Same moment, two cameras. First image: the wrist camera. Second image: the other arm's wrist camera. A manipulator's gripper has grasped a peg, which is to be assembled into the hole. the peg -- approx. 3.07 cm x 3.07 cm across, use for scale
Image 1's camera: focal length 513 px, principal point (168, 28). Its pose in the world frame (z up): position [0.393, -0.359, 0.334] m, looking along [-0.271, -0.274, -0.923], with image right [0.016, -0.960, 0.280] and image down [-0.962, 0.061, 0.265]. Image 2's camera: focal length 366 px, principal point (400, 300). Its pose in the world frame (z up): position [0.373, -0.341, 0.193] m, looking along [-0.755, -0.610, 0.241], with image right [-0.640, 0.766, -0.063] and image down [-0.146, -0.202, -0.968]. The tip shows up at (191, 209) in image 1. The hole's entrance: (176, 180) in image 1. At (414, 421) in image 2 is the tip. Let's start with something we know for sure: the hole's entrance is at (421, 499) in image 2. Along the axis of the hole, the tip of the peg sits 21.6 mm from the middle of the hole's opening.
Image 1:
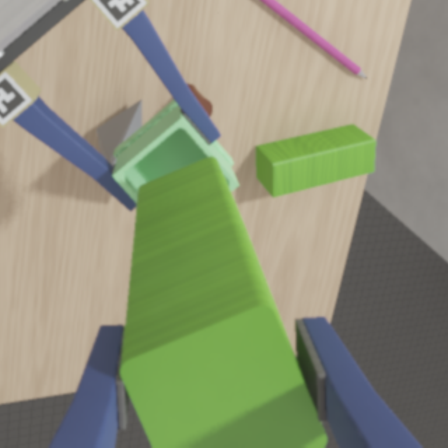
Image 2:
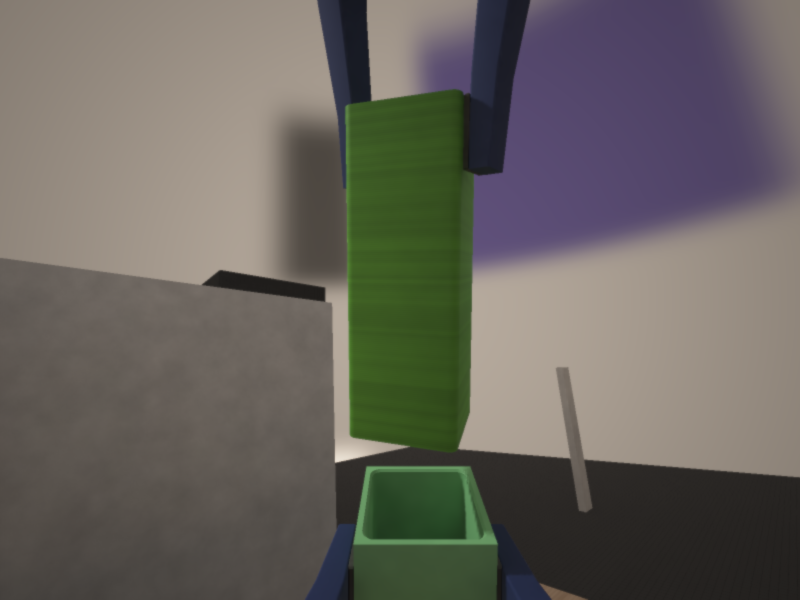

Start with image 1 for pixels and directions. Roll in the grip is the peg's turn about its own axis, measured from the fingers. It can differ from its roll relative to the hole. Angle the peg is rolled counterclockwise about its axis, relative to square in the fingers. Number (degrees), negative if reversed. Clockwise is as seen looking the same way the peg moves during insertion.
20
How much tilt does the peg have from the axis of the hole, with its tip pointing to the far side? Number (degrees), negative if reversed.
0
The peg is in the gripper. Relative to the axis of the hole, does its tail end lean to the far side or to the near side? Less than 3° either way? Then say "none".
none
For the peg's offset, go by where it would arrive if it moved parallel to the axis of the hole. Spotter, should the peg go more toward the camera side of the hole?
Yes
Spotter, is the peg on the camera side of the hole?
No
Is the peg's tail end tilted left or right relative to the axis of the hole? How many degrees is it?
0°
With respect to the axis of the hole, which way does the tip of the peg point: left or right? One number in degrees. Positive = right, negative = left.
0
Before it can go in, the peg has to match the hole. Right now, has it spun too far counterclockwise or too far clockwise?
clockwise
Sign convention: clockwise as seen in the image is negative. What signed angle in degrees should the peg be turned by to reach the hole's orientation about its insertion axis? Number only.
18
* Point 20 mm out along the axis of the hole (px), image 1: (178, 200)
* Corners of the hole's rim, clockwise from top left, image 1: (120, 176), (180, 126), (230, 184), (171, 234)
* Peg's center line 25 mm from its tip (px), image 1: (197, 242)
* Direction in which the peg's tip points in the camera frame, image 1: [-0.02, -0.06, 1.00]
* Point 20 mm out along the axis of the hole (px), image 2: (421, 434)
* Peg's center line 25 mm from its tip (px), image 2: (414, 341)
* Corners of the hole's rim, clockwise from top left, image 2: (372, 470), (464, 470), (486, 537), (363, 537)
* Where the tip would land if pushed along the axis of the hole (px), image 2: (414, 488)
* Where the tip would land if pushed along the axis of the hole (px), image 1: (188, 186)
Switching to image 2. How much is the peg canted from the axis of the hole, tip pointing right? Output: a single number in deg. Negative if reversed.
0
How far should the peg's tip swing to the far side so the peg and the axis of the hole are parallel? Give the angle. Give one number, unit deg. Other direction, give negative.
0
